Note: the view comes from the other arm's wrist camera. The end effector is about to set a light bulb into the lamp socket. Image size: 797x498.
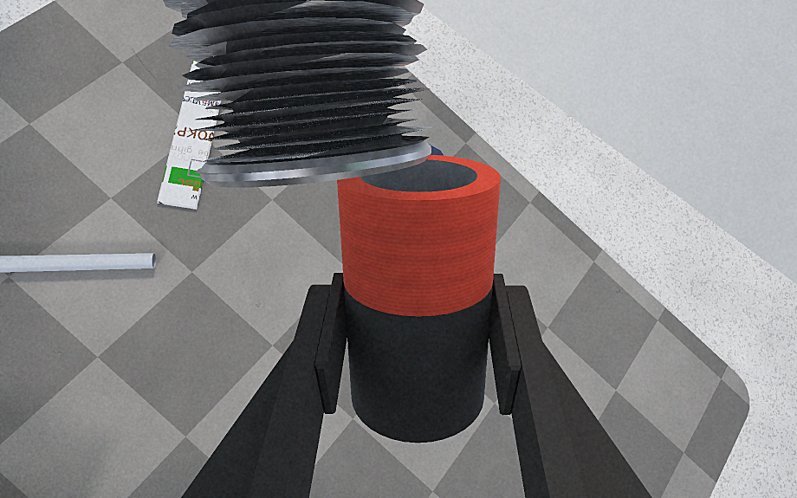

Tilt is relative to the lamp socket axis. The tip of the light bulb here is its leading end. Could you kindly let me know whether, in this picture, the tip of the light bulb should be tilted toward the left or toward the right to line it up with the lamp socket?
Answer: The tip should be tilted toward the left.
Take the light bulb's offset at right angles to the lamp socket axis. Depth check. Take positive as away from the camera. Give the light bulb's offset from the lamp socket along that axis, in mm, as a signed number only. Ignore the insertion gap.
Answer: -37.8
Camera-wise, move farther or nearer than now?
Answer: Farther
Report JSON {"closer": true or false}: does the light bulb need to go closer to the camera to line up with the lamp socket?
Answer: {"closer": false}
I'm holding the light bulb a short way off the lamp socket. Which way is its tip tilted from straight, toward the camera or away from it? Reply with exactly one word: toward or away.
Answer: toward
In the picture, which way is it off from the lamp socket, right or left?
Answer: left
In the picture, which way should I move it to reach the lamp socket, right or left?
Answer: right
